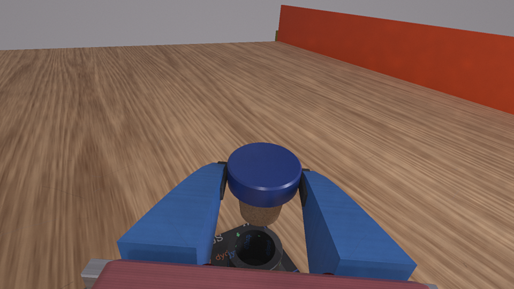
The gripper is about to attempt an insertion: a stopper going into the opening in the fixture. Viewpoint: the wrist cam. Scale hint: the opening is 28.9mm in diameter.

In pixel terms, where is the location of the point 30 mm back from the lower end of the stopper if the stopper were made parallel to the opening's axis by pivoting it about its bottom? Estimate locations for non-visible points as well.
[264, 171]
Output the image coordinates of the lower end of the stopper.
[259, 209]
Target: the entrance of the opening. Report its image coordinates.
[255, 246]
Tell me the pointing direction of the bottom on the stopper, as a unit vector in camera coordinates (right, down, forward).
[-0.06, 0.82, 0.57]
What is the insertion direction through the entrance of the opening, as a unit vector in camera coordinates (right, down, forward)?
[-0.07, 0.85, 0.53]
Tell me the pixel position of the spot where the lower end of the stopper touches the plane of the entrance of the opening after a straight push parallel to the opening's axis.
[255, 248]
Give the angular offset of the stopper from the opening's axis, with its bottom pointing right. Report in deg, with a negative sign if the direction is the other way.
0.4
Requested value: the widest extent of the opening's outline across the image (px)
41 px
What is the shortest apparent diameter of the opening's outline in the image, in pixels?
36 px
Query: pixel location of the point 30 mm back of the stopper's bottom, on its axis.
[263, 173]
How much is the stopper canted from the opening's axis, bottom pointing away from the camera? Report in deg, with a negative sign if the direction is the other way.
2.6
